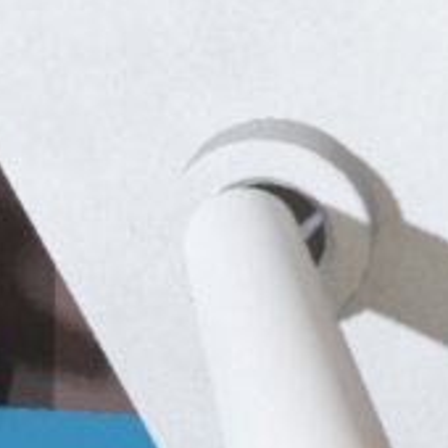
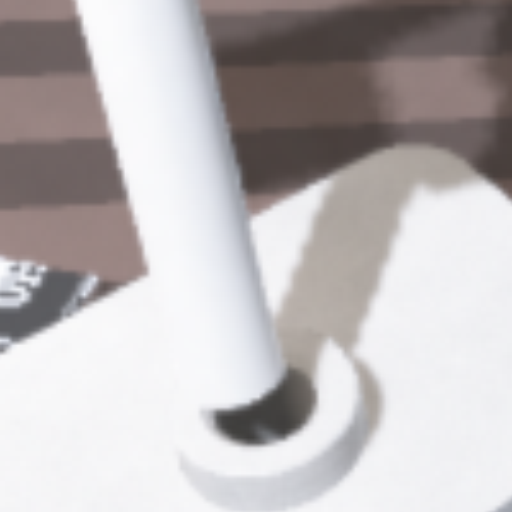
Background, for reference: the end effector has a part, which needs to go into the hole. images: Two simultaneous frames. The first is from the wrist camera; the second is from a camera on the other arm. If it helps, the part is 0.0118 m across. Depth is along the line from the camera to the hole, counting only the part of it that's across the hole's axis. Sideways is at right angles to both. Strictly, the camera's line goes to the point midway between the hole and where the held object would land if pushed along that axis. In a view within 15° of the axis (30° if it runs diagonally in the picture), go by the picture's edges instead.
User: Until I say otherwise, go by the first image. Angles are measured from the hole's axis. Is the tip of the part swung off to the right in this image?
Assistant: No.

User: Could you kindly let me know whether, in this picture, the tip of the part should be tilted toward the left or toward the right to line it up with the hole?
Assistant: The tip should be tilted toward the right.

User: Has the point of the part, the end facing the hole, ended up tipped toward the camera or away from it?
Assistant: Away from it

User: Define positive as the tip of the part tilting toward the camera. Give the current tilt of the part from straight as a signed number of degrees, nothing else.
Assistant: -6.7

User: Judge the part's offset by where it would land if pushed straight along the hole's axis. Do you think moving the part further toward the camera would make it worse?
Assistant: Yes

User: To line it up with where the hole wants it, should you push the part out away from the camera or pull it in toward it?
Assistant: Push out

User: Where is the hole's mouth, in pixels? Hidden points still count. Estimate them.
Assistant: [266, 241]

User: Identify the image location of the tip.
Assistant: [241, 238]

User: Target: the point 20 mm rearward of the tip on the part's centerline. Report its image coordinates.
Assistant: [269, 327]

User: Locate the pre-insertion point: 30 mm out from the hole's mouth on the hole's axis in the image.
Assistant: [212, 385]

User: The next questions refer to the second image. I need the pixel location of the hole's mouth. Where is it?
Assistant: [263, 397]

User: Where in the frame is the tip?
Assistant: [234, 384]

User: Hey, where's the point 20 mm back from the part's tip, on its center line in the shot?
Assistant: [196, 234]

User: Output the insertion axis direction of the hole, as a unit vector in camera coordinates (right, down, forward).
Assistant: [0.01, 0.74, 0.67]

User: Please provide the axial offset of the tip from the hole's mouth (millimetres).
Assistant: 5.3

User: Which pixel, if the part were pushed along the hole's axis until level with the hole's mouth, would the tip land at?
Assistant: [242, 413]

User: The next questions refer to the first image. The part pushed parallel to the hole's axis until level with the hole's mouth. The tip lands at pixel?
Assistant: [249, 217]
